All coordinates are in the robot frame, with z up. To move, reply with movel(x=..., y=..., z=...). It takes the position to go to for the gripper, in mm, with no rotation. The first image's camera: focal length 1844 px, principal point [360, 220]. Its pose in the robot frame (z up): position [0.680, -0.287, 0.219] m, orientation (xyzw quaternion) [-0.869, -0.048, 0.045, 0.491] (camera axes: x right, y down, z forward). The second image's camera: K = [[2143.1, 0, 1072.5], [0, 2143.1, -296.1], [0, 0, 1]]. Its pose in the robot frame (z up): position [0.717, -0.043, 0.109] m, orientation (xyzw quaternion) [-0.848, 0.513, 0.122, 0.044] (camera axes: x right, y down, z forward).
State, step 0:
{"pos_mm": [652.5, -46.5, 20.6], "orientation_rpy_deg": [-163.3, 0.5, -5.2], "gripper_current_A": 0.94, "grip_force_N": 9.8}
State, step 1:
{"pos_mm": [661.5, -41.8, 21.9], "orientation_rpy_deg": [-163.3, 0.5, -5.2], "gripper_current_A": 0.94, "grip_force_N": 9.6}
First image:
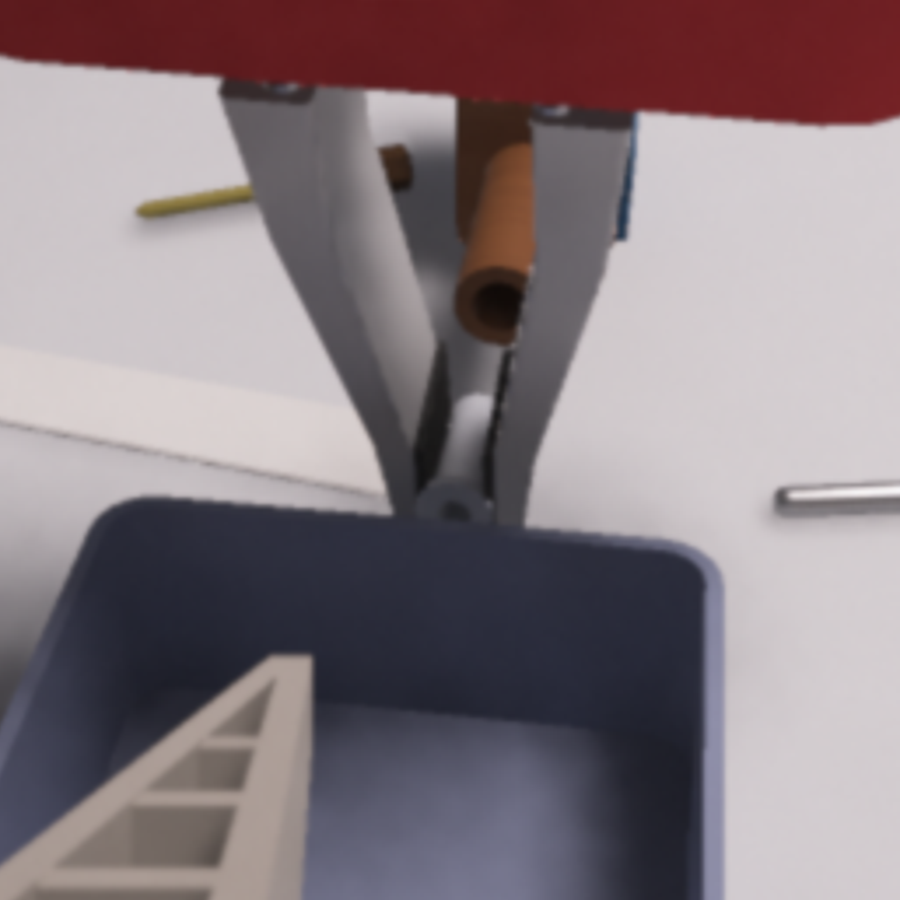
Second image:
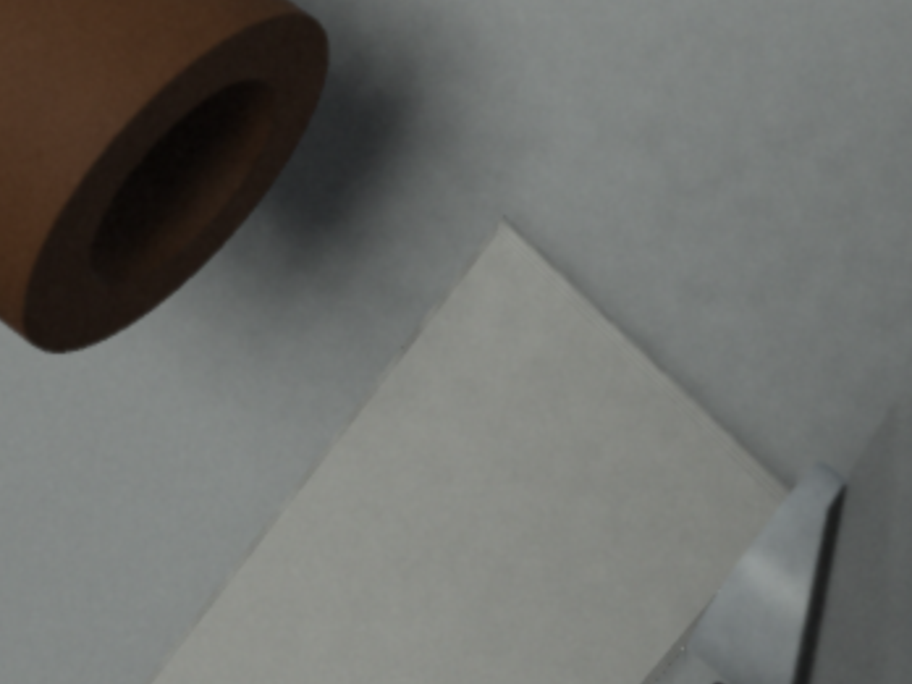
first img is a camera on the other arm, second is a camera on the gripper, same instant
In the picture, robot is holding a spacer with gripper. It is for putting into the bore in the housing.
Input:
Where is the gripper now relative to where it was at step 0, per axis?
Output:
[9.0, 4.7, 1.3]

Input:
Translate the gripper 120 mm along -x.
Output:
movel(x=541.5, y=-41.8, z=21.9)

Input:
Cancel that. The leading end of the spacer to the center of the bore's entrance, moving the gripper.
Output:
movel(x=663.0, y=-11.1, z=24.6)
